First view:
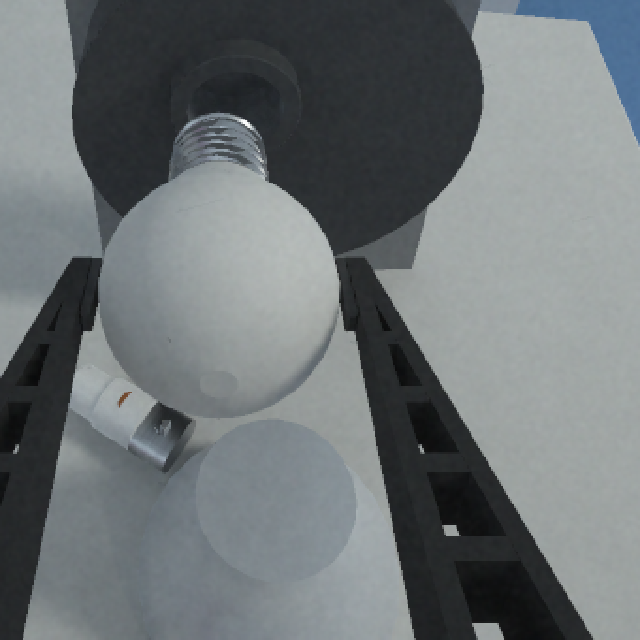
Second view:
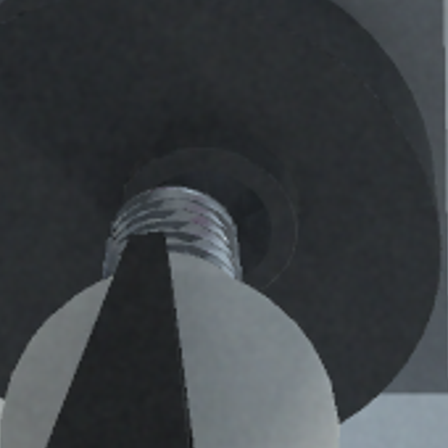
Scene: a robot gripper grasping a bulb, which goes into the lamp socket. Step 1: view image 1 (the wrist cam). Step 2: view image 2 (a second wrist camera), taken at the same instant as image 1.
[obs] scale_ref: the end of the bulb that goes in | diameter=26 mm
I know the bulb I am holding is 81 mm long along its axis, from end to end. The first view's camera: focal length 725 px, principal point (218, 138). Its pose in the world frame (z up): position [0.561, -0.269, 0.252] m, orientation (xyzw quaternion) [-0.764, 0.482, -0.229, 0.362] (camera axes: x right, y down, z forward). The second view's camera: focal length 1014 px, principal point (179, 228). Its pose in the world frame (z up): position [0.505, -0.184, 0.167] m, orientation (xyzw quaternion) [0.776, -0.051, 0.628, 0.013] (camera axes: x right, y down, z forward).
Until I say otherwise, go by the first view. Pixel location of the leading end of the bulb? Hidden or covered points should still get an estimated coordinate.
(218, 151)

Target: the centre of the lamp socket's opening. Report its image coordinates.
(235, 112)

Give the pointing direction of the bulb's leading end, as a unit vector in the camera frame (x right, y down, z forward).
[0.00, -0.50, 0.87]

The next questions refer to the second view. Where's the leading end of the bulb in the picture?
(172, 240)

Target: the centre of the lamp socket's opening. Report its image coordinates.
(206, 228)

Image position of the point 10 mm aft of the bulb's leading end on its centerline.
(172, 267)

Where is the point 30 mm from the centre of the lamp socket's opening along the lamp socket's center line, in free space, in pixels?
(184, 315)

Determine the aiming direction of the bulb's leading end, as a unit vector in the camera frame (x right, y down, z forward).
[0.00, -0.50, 0.87]

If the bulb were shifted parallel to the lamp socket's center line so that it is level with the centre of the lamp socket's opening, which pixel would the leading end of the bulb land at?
(181, 209)

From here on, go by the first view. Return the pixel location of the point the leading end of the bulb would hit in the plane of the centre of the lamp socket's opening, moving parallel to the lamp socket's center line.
(218, 124)

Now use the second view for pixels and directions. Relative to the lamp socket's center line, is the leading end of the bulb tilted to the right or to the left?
Left

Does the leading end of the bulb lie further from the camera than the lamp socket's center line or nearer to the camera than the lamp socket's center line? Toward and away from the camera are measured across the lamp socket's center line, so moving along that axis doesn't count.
Nearer

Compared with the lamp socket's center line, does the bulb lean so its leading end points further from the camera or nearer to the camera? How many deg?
4° further

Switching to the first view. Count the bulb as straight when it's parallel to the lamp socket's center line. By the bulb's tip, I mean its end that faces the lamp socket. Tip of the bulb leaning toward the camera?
No

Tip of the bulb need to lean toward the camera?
Yes
